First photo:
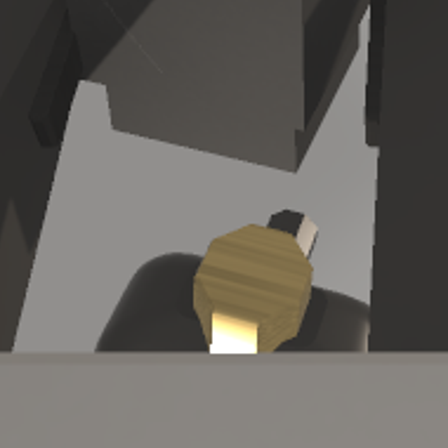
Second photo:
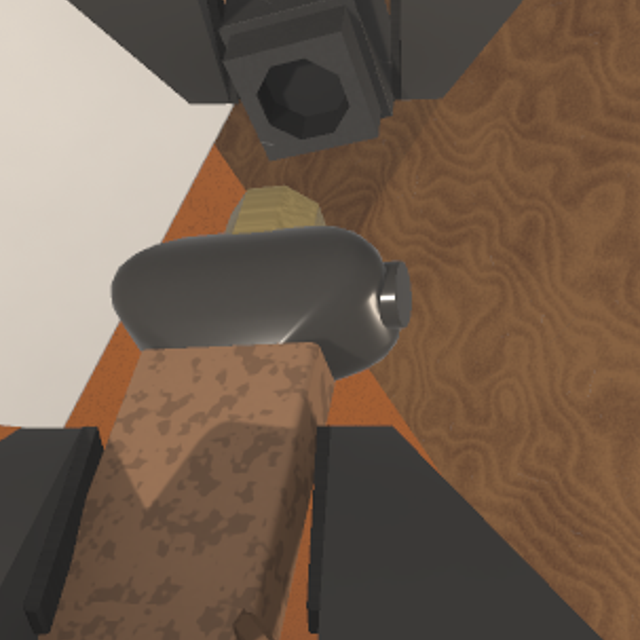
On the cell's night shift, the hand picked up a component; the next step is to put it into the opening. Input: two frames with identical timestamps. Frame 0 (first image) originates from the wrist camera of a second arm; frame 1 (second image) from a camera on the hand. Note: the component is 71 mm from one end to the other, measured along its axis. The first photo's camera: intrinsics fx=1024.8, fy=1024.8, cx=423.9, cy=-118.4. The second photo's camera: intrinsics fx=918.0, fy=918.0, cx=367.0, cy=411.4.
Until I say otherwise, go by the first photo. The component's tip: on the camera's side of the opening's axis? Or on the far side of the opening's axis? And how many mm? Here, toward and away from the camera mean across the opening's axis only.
Camera's side, 0.1 mm
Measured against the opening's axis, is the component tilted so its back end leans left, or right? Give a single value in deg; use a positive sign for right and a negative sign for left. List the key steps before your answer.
Tip at (254, 269)
10 mm back along its center line: (251, 323)
If it were straight, that would be at (258, 325)
The difference has a component of 6.8 px left
At about 8.62 px/mm, that's 6.8 / 8.62 = 0.8 mm
Its back end leans asin(0.8 / 10) = 5° that way, so its tip points right
=> -5
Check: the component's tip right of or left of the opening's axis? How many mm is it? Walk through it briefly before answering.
Tip at (254, 269), opening at (242, 86)
Gap along the axis ≈ 27.4 mm
Pushed straight in, it lands at (243, 86)
Its miss has a component of 0.9 px right
Scale that way ≈ 10.2 px/mm
Offset = 0.9 / 10.2 = 0.1 mm
=> Right, 0.1 mm
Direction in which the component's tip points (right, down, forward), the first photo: [0.13, -0.84, -0.53]
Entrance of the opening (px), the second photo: (303, 100)
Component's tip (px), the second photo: (281, 221)
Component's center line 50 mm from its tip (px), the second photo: (181, 555)
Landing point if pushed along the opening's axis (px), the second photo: (303, 100)
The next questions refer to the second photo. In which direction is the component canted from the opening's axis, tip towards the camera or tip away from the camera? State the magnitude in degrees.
Towards, 2°
